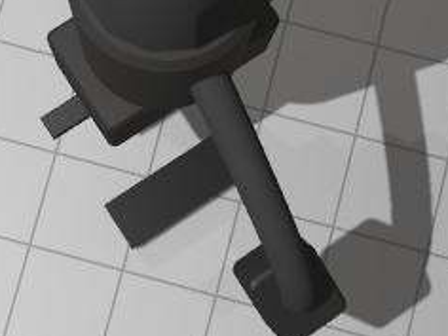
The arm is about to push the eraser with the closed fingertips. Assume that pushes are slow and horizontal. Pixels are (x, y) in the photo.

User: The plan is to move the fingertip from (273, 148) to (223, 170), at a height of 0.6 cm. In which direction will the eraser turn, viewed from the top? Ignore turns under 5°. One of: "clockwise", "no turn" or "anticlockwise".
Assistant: no turn

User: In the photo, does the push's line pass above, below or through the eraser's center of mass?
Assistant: Through it

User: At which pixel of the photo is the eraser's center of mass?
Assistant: (171, 192)
